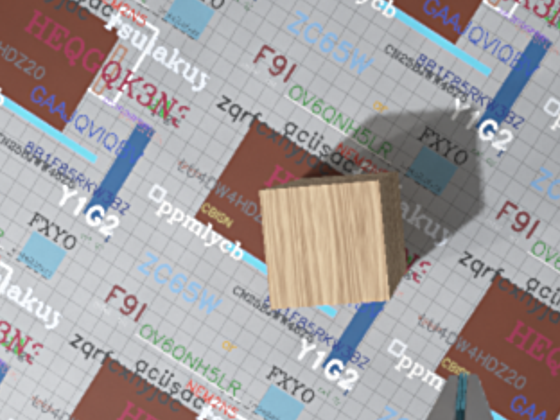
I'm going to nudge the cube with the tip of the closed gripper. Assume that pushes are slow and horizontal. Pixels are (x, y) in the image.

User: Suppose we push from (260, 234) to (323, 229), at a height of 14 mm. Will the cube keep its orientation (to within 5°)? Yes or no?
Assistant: Yes
